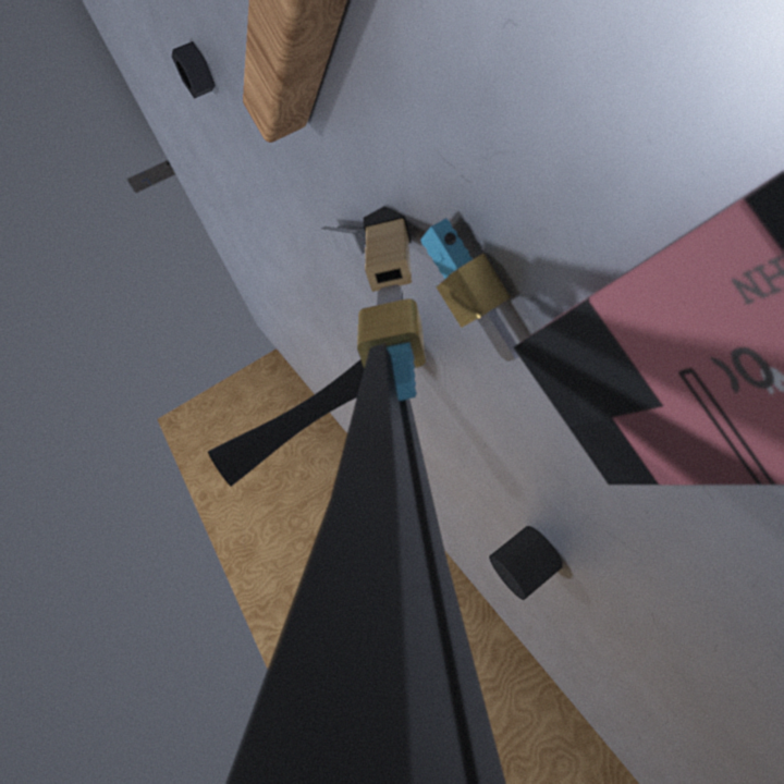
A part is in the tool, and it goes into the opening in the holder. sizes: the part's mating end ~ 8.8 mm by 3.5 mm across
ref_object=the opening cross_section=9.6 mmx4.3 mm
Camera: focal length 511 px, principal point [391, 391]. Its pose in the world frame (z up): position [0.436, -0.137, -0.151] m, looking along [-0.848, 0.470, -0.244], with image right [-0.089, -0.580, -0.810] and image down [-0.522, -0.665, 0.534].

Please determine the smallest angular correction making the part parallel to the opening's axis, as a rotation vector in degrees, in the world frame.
[0, 0, 0]

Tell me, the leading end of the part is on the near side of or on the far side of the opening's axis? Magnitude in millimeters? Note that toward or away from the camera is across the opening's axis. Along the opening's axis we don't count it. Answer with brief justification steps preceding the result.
Tip at [390, 288], opening at [388, 276]
Gap along the axis ≈ 8.1 mm
Pushed straight in, it lands at [389, 275]
Its miss has a component of 0.1 px to the near side
Scale that way ≈ 2.3 px/mm
Offset = 0.1 / 2.3 = 0.0 mm
Answer: 0.0 mm

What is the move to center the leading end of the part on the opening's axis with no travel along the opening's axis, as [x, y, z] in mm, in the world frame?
[0.0, 0.2, 0.3]

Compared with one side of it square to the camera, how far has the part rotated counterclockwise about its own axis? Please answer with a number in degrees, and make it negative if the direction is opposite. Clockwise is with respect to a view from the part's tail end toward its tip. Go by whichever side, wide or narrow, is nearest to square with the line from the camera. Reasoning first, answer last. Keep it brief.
Across its tip, its midline runs from [382, 289] to [397, 286]
Square to the camera, that would run from [382, 288] to [397, 288]
So it's rolled about 13° counterclockwise
Answer: 13

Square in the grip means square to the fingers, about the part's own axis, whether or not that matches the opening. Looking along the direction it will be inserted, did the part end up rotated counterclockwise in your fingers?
No

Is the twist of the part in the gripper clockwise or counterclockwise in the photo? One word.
clockwise

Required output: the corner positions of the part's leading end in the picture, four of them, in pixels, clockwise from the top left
[381, 287], [396, 284], [398, 289], [383, 292]

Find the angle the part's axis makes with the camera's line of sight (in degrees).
34°

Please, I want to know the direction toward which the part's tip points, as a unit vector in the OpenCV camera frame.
[-0.02, -0.71, 0.71]

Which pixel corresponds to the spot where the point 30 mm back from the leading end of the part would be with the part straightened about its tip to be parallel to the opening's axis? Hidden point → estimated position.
[391, 341]

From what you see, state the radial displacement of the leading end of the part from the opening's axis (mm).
0.4 mm
